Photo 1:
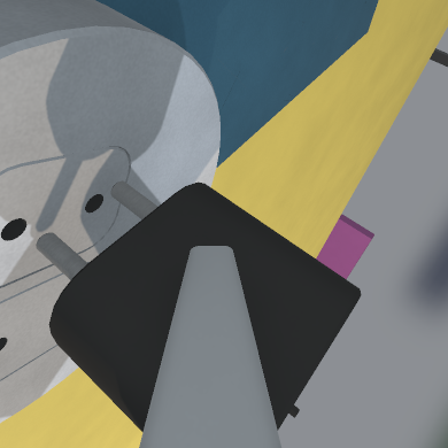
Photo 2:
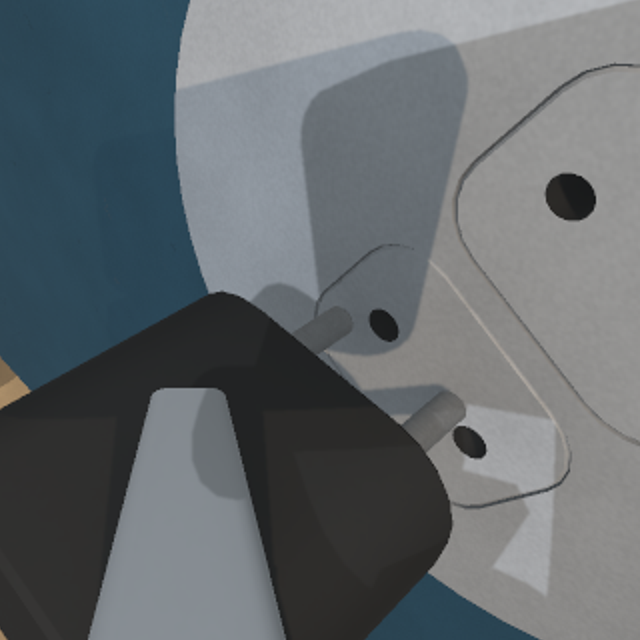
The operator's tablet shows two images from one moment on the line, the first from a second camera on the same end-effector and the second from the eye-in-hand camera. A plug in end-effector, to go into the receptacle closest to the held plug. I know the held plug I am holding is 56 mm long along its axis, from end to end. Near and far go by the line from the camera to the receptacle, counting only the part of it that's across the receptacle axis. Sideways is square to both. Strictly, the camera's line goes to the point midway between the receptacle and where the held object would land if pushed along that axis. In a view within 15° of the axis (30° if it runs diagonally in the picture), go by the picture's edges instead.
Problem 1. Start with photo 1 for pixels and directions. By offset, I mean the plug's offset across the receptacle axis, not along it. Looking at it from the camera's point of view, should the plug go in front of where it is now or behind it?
front
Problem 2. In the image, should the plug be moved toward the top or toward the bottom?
Bottom
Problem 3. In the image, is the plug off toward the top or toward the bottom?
Top
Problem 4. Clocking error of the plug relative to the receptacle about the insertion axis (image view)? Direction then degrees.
CCW 25 deg
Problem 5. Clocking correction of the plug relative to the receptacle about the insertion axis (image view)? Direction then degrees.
CW 25 deg
